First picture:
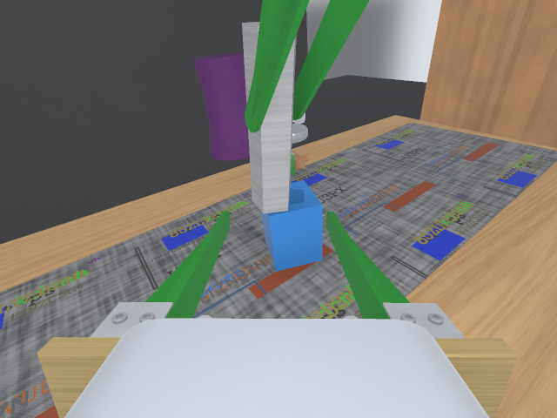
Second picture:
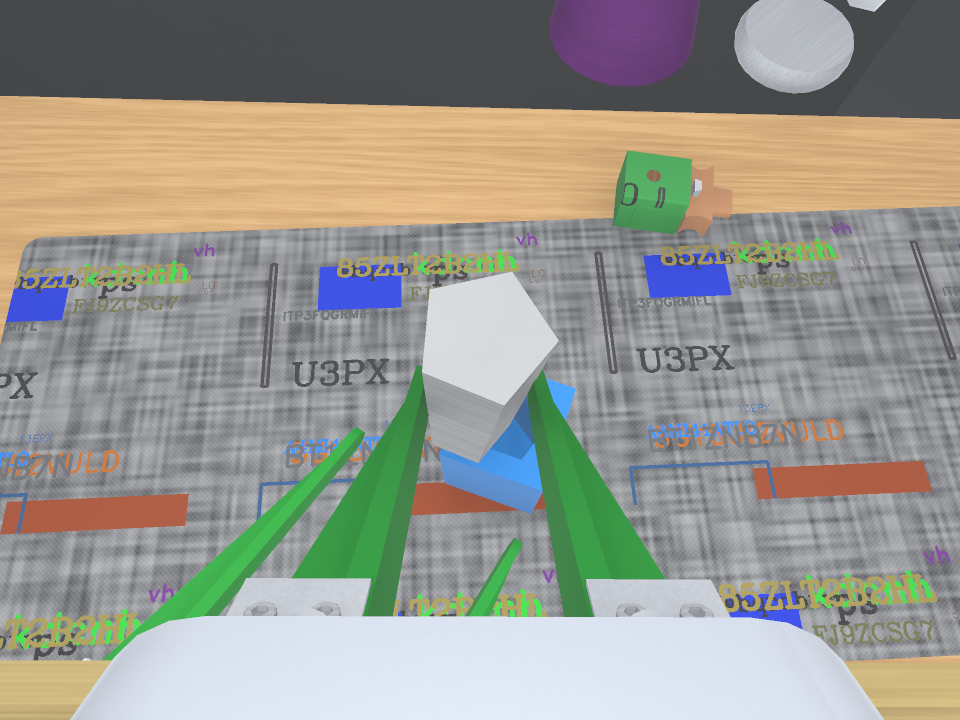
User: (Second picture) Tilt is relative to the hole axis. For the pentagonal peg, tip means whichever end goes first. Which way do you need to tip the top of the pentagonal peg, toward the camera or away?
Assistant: away
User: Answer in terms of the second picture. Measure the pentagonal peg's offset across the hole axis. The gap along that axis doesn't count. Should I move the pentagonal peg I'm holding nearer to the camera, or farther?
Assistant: I should move it farther.
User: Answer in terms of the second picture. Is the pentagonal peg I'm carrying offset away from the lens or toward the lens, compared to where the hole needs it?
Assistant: It's offset toward the lens.
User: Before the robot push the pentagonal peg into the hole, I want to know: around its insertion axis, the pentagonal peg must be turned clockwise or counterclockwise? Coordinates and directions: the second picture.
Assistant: Counterclockwise
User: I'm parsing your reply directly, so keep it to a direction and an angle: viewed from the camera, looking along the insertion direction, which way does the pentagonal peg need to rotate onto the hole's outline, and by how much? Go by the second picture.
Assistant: counterclockwise 2°
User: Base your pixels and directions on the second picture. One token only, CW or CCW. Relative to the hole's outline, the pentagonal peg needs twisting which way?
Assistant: CCW
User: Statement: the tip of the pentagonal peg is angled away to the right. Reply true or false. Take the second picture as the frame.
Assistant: false
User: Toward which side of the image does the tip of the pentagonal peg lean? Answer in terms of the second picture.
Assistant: Left
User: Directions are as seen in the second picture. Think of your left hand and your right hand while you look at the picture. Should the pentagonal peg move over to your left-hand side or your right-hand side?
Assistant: It should move over to the right-hand side.
